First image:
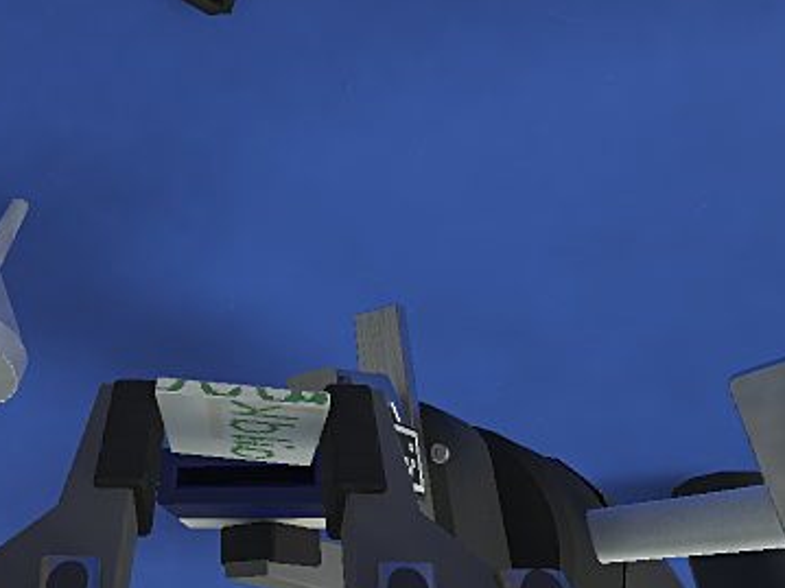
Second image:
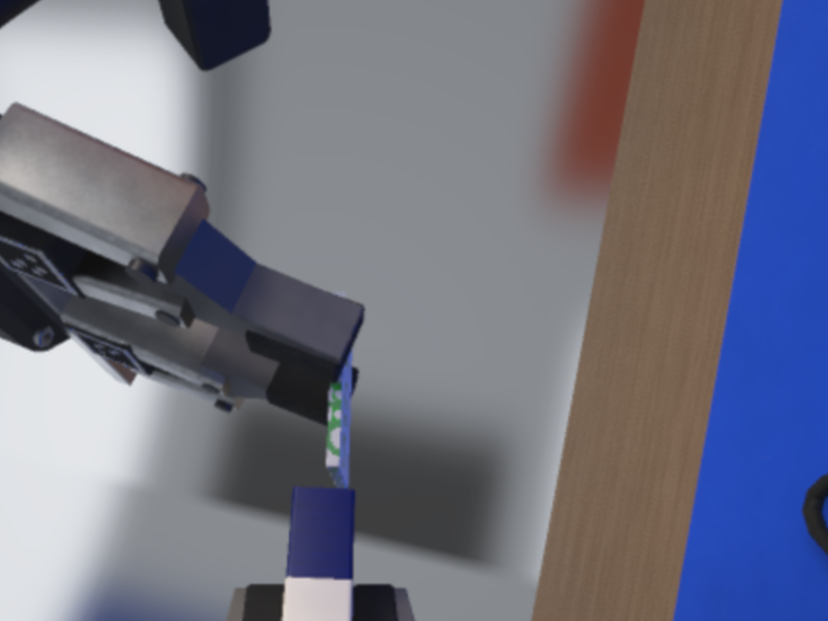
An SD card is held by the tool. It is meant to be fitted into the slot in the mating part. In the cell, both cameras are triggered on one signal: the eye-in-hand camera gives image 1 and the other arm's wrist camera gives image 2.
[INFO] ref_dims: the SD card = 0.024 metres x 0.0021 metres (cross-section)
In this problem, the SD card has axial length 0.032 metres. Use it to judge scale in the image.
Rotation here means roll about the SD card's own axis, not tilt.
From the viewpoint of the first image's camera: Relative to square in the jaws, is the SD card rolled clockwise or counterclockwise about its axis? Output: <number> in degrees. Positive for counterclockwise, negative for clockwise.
-4
